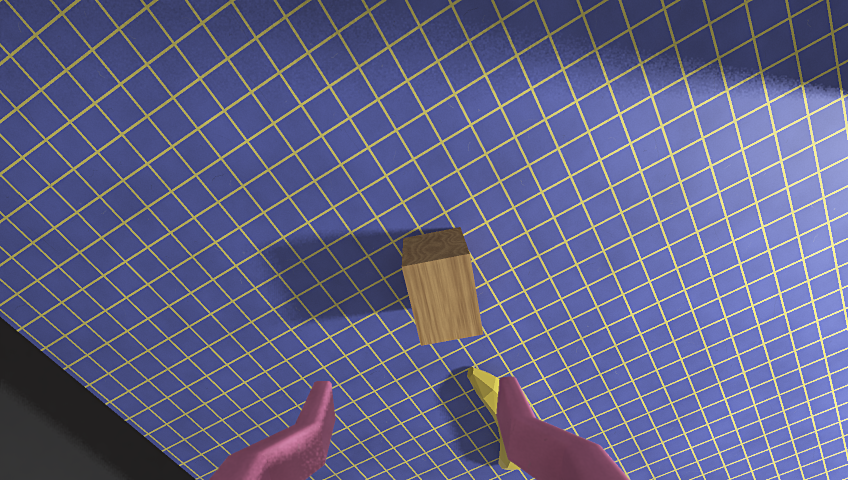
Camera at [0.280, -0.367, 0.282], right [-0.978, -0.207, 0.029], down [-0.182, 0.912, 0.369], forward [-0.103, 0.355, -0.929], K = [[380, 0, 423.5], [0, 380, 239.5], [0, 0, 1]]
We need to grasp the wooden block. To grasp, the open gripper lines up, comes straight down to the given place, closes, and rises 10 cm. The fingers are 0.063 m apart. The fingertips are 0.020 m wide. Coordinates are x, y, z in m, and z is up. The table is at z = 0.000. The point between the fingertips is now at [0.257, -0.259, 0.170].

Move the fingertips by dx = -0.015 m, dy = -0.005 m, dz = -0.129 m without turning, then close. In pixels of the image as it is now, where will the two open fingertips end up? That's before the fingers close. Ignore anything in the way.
[390, 258] and [480, 256]

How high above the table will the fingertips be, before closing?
0.041 m

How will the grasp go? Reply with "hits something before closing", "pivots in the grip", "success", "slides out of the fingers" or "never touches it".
success

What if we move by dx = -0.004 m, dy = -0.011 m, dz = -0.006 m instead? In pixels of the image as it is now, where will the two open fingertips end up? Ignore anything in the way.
[350, 368] and [512, 365]

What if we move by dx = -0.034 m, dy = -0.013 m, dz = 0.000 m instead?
[426, 388] and [590, 384]

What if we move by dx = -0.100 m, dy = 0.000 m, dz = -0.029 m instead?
[553, 383] and [682, 380]

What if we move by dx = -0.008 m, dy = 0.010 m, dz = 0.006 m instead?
[348, 436] and [513, 432]

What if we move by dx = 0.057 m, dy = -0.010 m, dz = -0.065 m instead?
[249, 276] and [371, 274]

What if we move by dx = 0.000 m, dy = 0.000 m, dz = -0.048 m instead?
[352, 327] and [477, 325]

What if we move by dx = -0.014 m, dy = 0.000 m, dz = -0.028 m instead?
[375, 358] and [513, 355]
